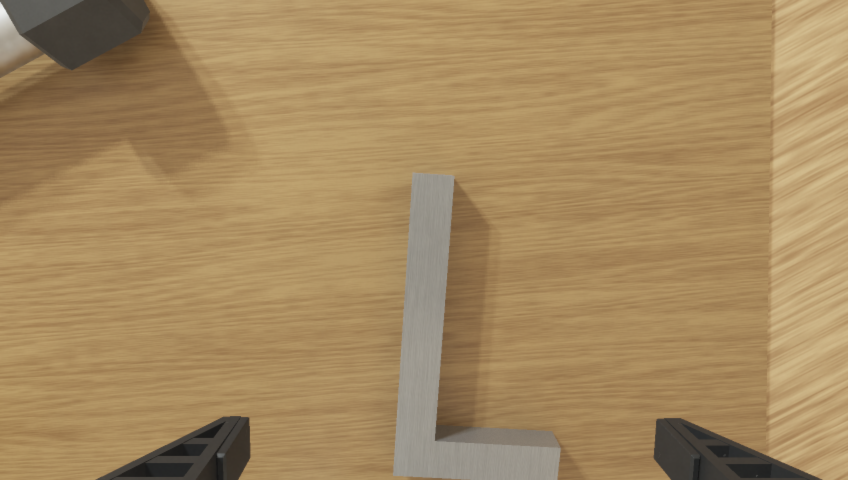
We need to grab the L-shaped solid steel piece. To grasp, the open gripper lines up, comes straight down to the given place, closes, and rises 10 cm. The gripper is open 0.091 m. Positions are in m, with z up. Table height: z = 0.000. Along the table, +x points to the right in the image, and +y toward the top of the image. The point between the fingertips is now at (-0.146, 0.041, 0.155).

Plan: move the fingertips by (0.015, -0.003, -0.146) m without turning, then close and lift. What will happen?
It swings in the fingers, since they grip too far from its center of mass.
